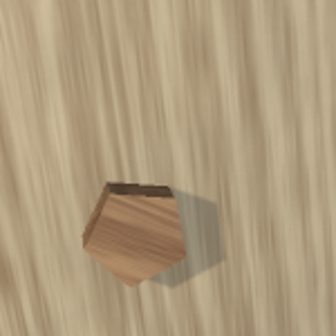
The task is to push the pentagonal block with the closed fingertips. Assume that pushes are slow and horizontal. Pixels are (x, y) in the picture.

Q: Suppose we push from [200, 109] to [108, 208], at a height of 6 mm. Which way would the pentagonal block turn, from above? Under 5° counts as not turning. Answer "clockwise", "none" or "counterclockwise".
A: counterclockwise
